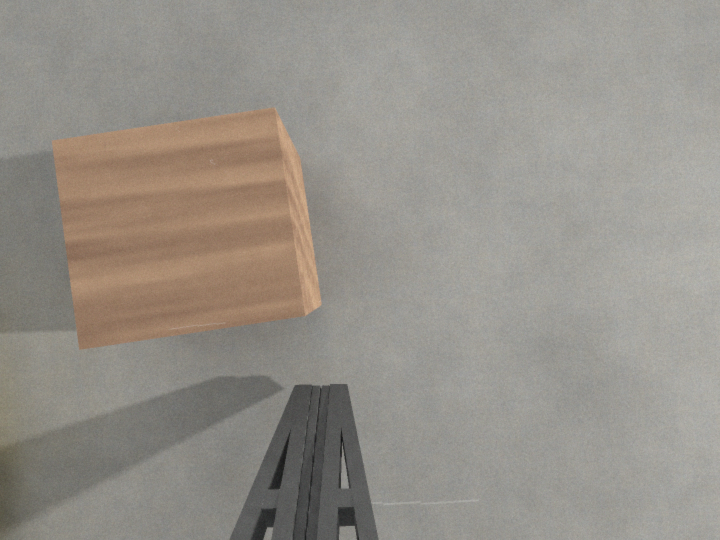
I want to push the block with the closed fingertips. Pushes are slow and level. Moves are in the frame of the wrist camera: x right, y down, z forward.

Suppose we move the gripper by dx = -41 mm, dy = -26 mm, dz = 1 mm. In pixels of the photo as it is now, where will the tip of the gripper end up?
[167, 292]

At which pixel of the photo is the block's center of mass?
[209, 236]

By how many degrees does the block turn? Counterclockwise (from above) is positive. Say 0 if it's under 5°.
-24
